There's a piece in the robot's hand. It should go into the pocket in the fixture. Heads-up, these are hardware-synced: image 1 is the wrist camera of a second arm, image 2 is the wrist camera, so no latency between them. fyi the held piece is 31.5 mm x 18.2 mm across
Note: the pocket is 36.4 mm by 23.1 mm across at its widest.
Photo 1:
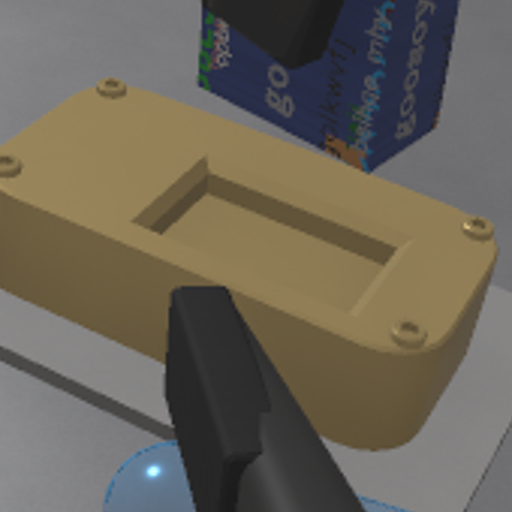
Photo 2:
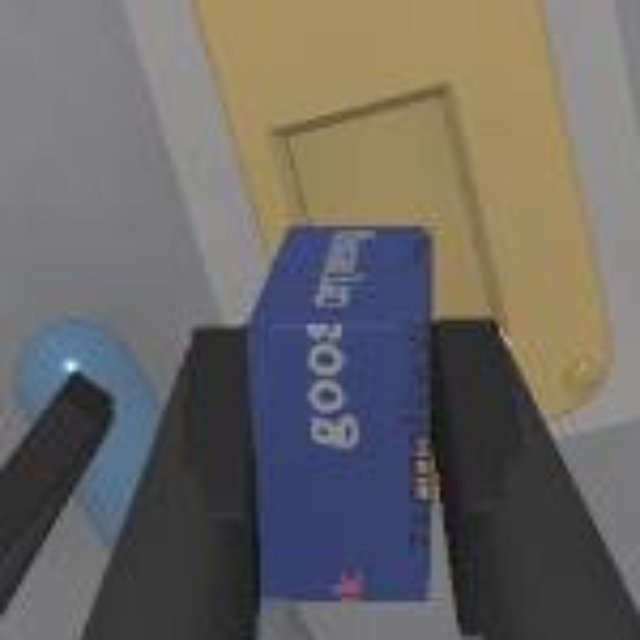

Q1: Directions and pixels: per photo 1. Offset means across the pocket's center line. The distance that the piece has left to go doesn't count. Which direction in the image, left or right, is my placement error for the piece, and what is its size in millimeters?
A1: Right, 2.6 mm
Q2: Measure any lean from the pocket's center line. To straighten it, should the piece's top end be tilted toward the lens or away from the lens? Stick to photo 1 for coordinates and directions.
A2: Away from the lens, 3 degrees.
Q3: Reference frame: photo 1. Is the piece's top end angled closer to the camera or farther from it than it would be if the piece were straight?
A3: It's angled closer to the camera.
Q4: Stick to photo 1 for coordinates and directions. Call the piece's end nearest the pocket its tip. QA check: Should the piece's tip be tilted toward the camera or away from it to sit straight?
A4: The tip should be tilted 3° toward the camera.
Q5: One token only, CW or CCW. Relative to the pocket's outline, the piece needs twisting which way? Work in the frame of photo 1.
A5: CCW
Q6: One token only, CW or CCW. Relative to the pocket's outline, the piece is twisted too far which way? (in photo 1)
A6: CW
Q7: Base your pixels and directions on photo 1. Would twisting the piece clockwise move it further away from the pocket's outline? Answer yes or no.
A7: Yes
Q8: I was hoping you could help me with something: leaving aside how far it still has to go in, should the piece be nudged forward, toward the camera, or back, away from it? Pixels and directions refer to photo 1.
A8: back
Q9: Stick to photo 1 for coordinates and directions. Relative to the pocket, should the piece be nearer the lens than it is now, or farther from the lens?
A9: Farther
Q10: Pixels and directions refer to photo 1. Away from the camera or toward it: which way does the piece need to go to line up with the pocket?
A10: away
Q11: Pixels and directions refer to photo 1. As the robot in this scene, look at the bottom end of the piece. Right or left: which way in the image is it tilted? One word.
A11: right
